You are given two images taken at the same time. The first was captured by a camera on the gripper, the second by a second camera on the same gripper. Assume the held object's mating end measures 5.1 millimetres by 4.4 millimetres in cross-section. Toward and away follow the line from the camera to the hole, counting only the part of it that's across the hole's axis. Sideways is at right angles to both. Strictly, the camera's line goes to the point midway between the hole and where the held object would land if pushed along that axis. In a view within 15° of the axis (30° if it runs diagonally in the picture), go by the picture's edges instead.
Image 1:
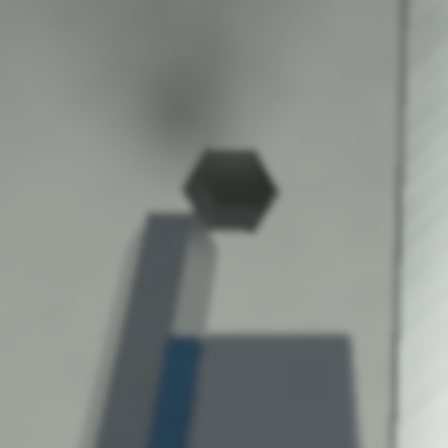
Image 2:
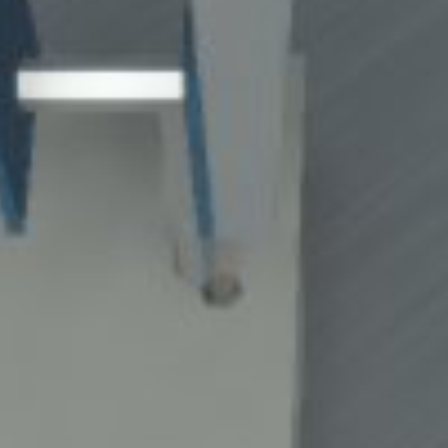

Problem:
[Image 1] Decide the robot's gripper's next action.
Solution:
Swing the held object's back end 4.6° to the left and 4.6° toward the viewer, pivoting on its tip. Move the held object 1.8 mm to the right and 2.2 mm toward the viewer. Then slide it straight in.
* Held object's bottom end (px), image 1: (172, 246)
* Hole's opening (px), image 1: (230, 190)
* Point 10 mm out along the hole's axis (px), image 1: (212, 239)
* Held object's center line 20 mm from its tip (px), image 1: (141, 404)
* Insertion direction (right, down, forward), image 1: [0.04, -0.33, 0.94]
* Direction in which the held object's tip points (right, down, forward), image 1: [0.00, -0.43, 0.90]
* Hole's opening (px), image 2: (221, 289)
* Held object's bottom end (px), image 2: (195, 271)
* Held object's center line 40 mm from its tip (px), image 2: (173, 99)
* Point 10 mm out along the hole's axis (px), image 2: (214, 247)
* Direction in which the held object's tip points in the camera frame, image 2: [0.02, 0.46, 0.89]
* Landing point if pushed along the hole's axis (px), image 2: (200, 299)
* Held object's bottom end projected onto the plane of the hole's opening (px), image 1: (187, 213)
